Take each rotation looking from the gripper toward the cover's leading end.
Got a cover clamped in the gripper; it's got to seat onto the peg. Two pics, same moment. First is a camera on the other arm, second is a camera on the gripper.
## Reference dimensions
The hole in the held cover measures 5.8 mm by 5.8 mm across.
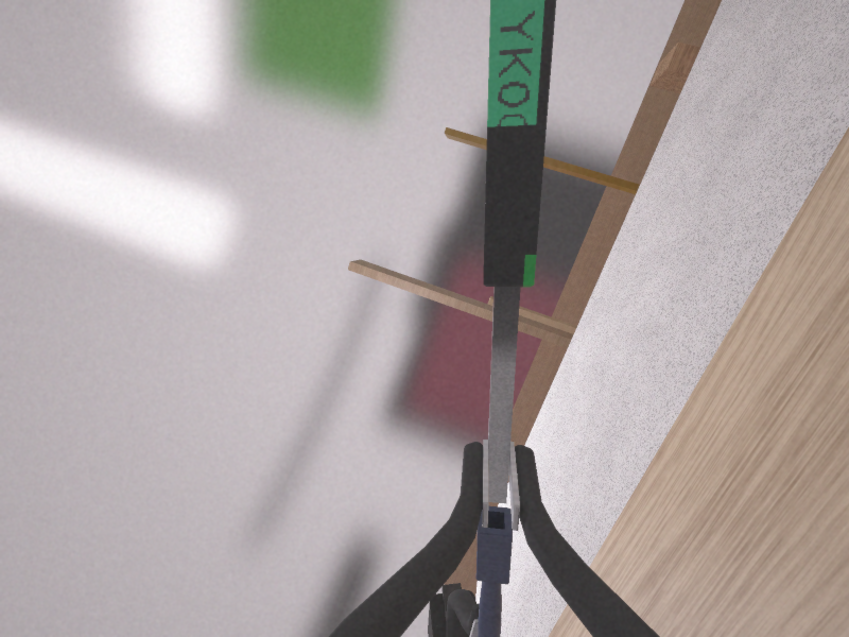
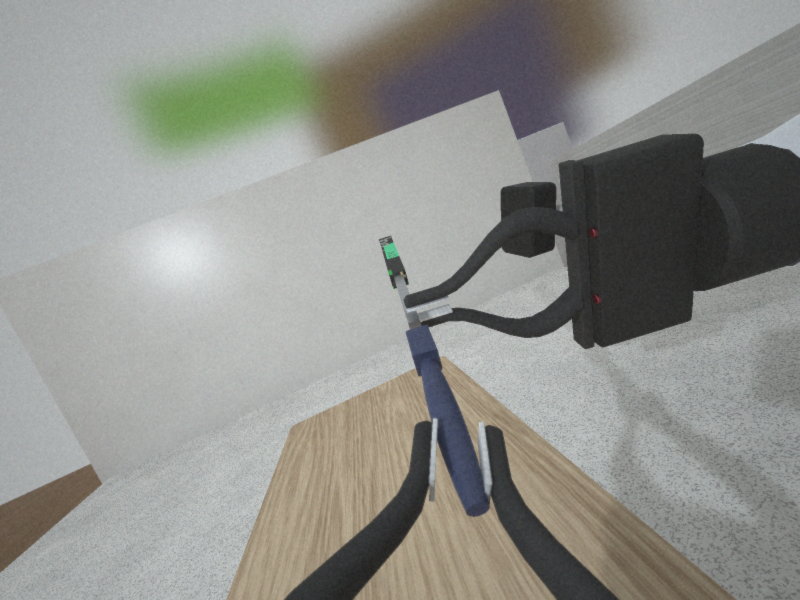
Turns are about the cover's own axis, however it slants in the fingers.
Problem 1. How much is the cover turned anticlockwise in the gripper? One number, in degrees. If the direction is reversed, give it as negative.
14.4
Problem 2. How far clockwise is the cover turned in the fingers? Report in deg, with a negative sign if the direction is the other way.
-14.4
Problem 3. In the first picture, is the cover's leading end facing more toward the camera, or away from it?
toward
